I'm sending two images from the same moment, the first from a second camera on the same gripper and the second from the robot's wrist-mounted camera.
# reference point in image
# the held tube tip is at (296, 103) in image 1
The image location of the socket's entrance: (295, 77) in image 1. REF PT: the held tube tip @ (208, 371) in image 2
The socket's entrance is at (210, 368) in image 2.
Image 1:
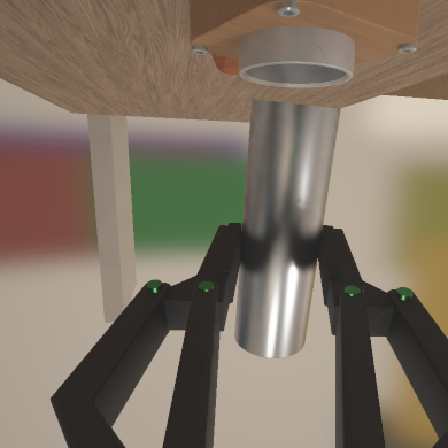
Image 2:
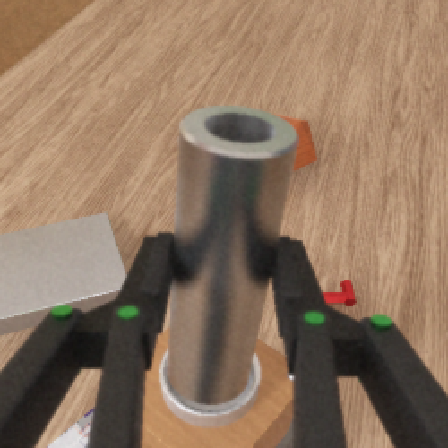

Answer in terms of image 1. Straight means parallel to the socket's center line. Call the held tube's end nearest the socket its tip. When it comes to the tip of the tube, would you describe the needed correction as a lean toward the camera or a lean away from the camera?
Away
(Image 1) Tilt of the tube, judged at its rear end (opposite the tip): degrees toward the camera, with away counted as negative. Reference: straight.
-8°
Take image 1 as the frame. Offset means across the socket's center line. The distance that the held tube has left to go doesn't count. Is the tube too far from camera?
No
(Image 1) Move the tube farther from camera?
Yes
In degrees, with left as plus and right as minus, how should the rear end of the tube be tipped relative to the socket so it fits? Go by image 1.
-5°
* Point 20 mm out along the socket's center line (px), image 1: (293, 136)
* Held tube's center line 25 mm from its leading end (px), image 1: (287, 177)
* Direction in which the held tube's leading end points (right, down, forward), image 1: [0.10, -0.92, -0.38]
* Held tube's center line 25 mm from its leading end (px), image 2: (214, 322)
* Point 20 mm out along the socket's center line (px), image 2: (210, 339)
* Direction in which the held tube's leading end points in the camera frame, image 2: [-0.09, 0.76, 0.64]
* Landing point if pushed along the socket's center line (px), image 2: (208, 384)
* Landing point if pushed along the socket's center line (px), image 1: (297, 72)
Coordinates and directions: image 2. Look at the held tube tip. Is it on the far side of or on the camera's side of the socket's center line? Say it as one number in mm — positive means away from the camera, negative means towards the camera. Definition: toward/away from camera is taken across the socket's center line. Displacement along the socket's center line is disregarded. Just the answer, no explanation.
-7.1
